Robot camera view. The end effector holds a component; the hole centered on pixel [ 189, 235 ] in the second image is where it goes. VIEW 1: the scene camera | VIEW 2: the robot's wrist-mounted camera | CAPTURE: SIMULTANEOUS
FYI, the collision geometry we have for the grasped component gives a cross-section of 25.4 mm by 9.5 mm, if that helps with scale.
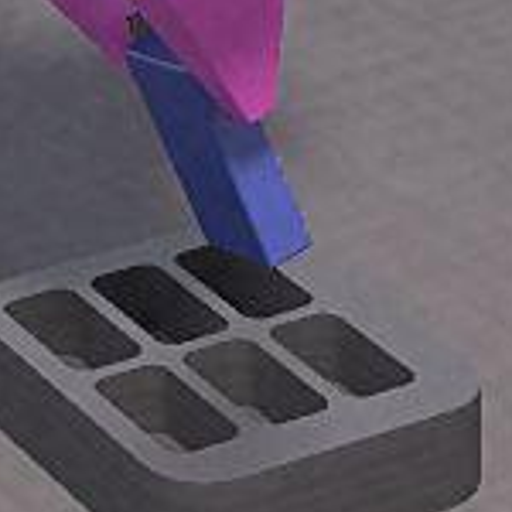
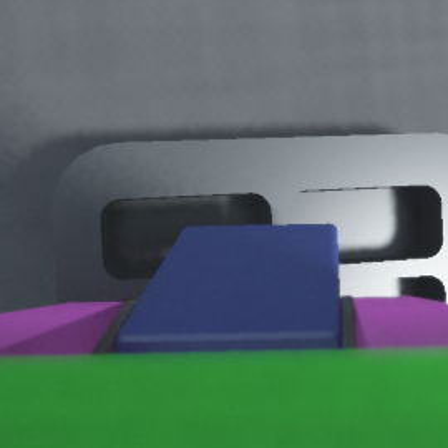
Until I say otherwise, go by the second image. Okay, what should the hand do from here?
Tilt the component's rear end 11.9 degrees to the right and 17.0 degrees toward the top of the picture, pivoting on its leading end. Shift the component 11.4 mm to the left and 2.3 mm toward the top of the picture. Then push it straight in.
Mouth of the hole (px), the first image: [243, 278]
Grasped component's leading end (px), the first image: [259, 243]
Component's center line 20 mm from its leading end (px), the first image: [217, 147]
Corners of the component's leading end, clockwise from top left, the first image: [209, 242], [246, 219], [312, 244], [273, 269]
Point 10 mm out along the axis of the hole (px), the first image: [242, 229]
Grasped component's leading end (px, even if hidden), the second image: [261, 251]
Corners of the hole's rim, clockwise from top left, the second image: [98, 199], [270, 191], [274, 269], [103, 281]
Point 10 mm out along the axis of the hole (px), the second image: [190, 237]
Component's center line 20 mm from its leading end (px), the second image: [248, 300]
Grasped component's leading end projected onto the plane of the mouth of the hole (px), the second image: [252, 248]
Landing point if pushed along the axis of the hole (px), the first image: [261, 307]
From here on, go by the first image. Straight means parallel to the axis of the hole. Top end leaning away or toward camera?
away
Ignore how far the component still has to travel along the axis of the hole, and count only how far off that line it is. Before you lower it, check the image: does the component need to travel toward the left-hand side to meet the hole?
Yes
